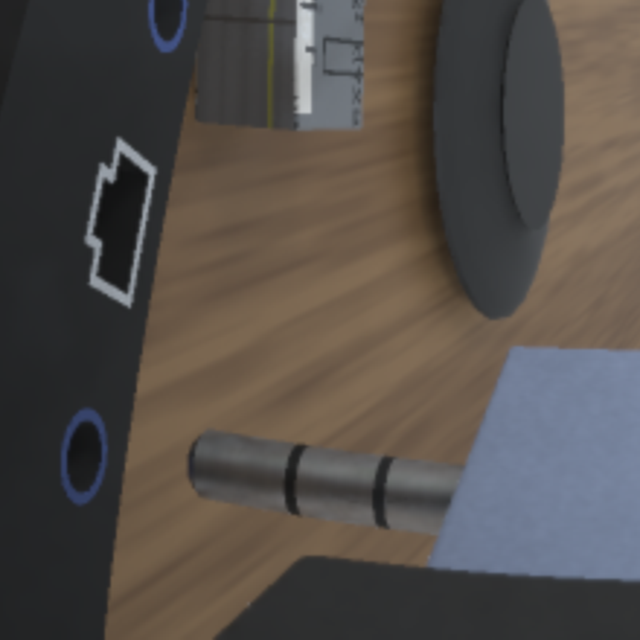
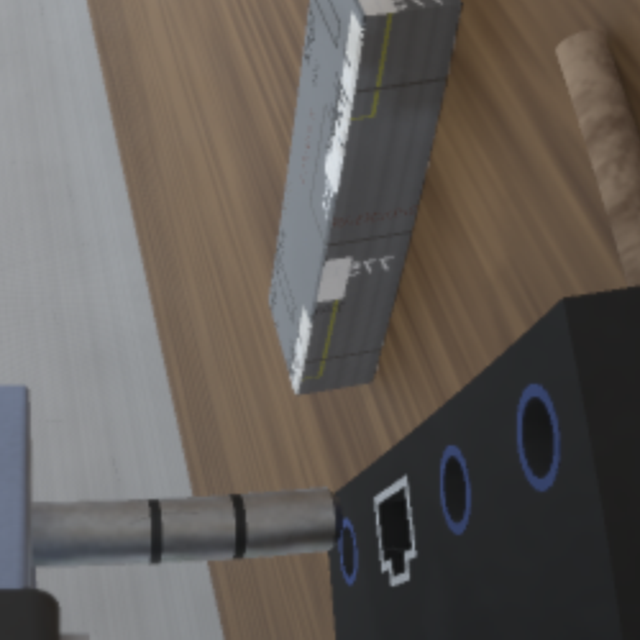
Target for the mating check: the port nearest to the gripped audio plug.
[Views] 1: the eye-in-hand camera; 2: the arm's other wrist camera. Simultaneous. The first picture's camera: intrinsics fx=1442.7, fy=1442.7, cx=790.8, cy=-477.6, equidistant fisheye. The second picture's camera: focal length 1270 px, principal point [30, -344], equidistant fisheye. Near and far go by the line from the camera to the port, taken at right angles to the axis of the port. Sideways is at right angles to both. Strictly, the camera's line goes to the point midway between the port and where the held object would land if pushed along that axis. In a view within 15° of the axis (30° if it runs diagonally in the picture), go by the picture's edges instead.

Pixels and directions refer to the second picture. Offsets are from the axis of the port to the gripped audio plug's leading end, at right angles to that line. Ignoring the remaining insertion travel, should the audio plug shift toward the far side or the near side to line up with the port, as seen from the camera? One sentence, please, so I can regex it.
It should shift toward the near side.
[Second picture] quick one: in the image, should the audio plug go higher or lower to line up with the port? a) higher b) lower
a
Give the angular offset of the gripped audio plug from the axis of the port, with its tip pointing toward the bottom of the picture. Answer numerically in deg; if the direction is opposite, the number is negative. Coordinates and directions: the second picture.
0
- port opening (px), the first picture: [84, 456]
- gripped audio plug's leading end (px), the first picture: [197, 461]
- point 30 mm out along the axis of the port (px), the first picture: [413, 511]
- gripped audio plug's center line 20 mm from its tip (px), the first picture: [424, 497]
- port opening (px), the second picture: [455, 489]
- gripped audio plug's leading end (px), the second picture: [336, 517]
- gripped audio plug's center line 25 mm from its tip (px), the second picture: [64, 534]
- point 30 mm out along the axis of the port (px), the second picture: [133, 519]
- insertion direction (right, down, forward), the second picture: [1.00, 0.00, 0.01]
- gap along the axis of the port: 11.2 mm
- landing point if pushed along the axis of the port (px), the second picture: [451, 503]
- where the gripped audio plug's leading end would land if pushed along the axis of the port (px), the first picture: [81, 439]
